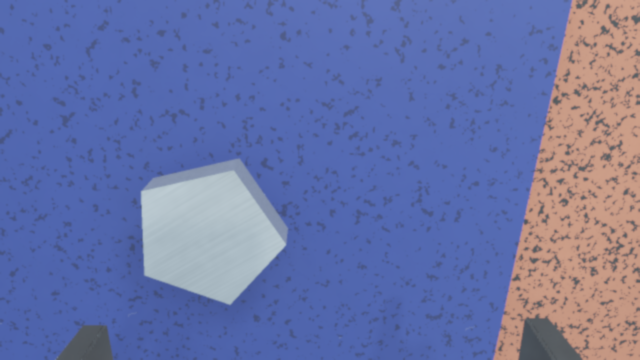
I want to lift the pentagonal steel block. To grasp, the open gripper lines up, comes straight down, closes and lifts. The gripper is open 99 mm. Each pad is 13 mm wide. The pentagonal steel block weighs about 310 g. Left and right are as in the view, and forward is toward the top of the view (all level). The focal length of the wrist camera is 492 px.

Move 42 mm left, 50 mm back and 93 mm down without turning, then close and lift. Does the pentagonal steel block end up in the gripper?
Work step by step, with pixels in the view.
Open fingertips: [112, 304] and [331, 301]
Their height above the table: 8 mm
Way in: clear.
The fingers overlap it by 7 mm from their tips.
They only catch its edge, so the first finger pushes it aside.
Answer: No.

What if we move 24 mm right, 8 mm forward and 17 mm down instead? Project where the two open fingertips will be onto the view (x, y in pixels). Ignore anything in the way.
[219, 281] and [586, 275]

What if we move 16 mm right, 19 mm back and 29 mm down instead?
[208, 336] and [526, 331]

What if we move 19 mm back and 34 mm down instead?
[160, 328] and [470, 323]
